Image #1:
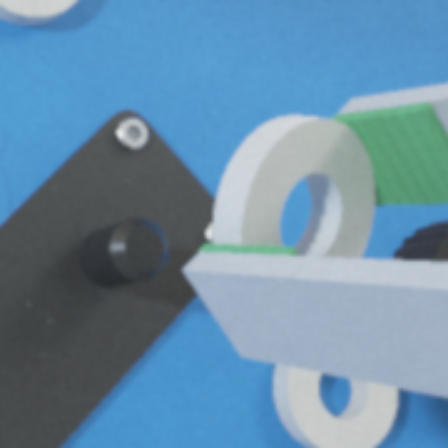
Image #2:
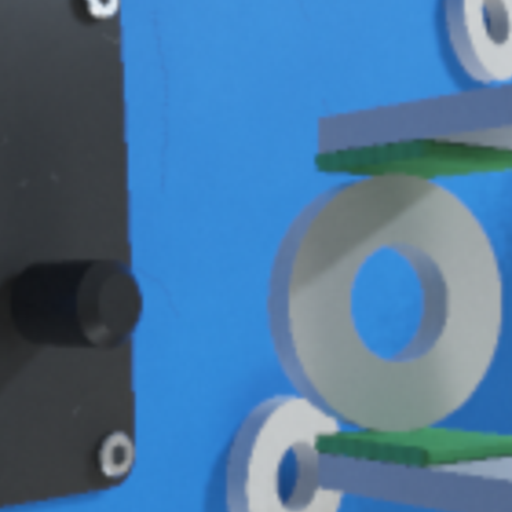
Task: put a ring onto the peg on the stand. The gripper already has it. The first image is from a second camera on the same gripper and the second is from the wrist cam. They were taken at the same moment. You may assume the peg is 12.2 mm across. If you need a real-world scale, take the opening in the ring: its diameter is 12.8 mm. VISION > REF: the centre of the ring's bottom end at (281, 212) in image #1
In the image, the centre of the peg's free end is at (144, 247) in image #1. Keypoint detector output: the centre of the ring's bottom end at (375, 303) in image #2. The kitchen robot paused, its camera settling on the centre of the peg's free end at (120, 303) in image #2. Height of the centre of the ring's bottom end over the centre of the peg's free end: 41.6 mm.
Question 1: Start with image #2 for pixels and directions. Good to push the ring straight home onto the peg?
No. Swing the ring's tail end 24° away from the camera, pivoting on its leading end. Then push it straight on.
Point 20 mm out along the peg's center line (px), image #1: (201, 232)
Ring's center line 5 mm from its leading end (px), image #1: (310, 217)
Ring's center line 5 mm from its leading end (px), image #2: (399, 302)
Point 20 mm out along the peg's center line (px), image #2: (232, 303)
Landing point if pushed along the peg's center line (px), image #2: (120, 303)
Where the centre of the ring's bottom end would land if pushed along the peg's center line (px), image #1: (144, 248)
